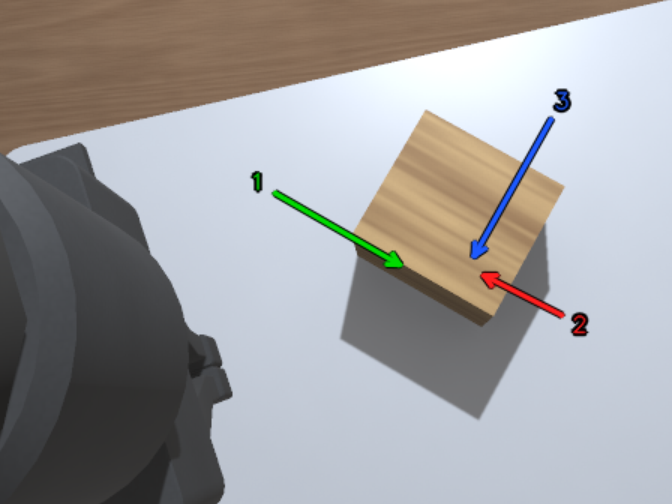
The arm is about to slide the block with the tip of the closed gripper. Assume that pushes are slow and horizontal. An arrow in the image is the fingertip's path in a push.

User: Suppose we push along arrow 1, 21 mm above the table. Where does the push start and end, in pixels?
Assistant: From (275, 193) to (399, 264)

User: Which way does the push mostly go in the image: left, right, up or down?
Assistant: right

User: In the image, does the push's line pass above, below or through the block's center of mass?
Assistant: Below it

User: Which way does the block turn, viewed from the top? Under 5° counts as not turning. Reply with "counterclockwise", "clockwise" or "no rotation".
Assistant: counterclockwise
